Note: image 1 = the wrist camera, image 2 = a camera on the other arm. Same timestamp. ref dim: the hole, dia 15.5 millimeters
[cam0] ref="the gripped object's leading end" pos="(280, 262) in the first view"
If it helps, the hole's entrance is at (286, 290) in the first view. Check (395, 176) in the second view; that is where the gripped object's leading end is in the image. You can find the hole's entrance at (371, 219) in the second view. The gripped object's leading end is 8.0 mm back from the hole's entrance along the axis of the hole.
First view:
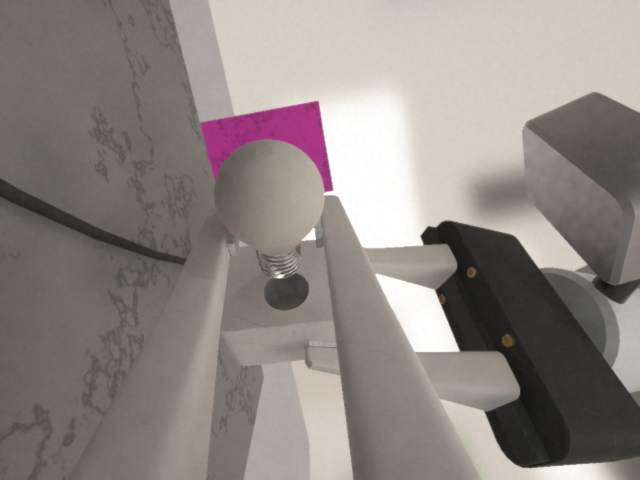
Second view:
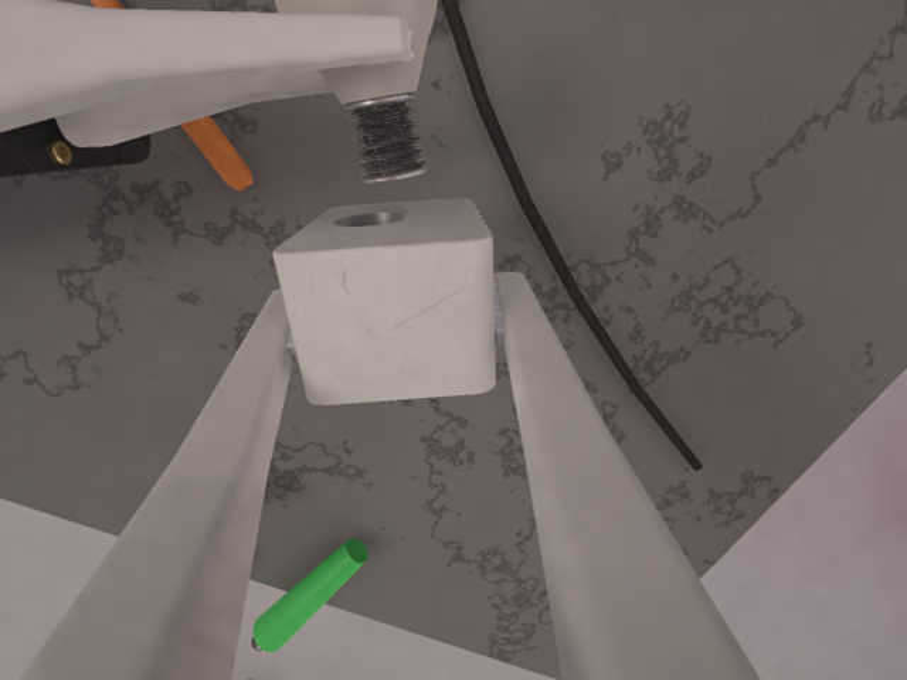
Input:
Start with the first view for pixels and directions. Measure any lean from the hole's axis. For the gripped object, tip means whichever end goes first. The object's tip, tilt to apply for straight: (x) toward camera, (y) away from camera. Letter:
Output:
x
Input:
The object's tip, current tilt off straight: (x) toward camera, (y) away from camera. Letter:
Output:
y
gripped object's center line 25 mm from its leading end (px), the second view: (364, 27)
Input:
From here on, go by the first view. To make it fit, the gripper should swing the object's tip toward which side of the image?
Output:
Right
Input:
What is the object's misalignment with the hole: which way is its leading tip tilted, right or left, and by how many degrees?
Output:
Left, 2 degrees
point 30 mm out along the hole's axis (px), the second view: (347, 47)
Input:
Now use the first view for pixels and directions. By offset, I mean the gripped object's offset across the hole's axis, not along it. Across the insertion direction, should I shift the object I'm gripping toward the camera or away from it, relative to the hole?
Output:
I should shift it toward the camera.
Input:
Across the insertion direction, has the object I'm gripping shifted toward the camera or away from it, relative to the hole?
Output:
It has shifted away from the camera.
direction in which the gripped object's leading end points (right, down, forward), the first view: [-0.02, 0.61, 0.79]
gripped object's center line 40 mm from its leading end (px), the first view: (266, 166)
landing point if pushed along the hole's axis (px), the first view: (283, 276)
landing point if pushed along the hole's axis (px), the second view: (400, 216)
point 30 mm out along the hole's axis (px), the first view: (272, 227)
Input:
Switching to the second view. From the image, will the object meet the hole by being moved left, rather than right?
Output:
Yes
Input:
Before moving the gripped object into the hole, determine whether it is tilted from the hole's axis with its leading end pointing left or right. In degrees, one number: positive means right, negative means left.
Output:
6
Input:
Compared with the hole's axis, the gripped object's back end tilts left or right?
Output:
left
